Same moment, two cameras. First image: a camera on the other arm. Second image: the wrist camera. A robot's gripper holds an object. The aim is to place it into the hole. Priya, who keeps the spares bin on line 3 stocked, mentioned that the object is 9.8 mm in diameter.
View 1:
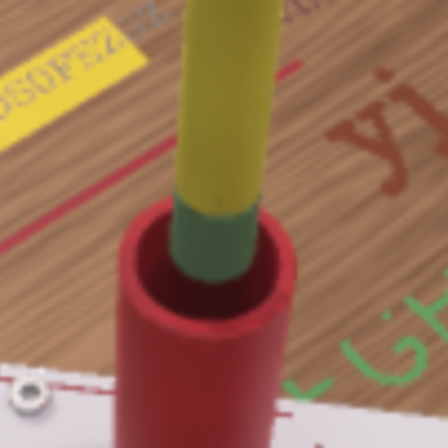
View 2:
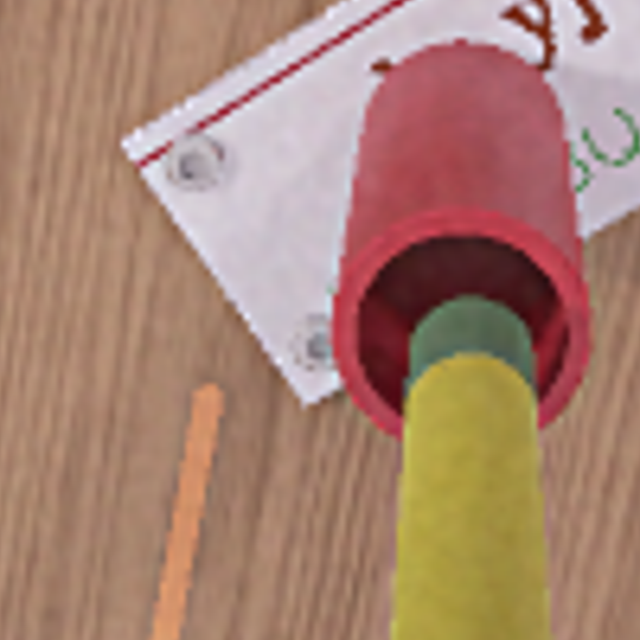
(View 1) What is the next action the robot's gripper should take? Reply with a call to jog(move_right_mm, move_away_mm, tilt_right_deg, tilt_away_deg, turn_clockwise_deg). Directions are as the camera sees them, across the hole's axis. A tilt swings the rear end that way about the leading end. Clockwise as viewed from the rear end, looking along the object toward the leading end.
jog(-0.4, 0.7, 0, 0, 0)
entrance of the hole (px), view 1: [207, 261]
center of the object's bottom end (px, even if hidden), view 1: [211, 251]
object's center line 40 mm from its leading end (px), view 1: [232, 24]
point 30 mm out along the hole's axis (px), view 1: [221, 99]
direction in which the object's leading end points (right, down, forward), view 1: [0.00, 0.59, 0.80]
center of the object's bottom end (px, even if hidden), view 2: [471, 352]
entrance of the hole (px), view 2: [461, 334]
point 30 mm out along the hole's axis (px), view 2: [459, 481]
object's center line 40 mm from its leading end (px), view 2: [471, 567]
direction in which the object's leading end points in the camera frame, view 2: [0.00, -0.27, 0.96]
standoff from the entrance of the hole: 3.0 mm
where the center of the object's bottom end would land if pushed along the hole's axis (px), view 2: [471, 339]
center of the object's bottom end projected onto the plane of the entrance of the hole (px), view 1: [210, 266]
